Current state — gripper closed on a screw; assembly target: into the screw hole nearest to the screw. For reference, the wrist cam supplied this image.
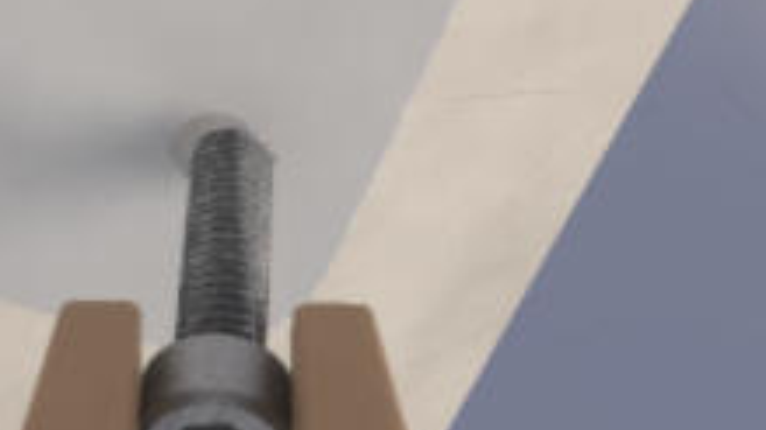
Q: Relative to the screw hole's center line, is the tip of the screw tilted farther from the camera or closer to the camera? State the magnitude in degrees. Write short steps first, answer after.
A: If it were straight, the screw would be seen about 34° from end-on
It's seen about 42° from end-on
Its back end leans 42 - 34 = 8° farther from the camera, so its tip points closer to the camera
Answer: closer, 8°
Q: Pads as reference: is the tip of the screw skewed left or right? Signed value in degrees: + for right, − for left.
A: 2
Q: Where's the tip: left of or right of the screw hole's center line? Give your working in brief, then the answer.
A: Tip at (233, 155), screw hole at (215, 150)
Gap along the axis ≈ 1.8 mm
Pushed straight in, it lands at (233, 144)
Its miss has a component of 17.4 px right
Scale that way ≈ 10.27 px/mm
Offset = 17.4 / 10.27 = 1.7 mm
Answer: right
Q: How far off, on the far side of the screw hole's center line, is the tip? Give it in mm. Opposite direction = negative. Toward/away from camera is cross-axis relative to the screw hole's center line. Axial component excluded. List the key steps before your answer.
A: Tip at (233, 155), screw hole at (215, 150)
Gap along the axis ≈ 1.8 mm
Pushed straight in, it lands at (233, 144)
Its miss has a component of 6.4 px closer to the camera
Scale that way ≈ 8.71 px/mm
Offset = 6.4 / 8.71 = 0.7 mm
Answer: -0.7
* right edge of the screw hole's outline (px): (259, 152)
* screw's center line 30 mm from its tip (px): (215, 411)
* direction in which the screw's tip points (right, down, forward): [0.04, -0.52, 0.85]
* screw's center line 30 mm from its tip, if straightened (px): (226, 370)
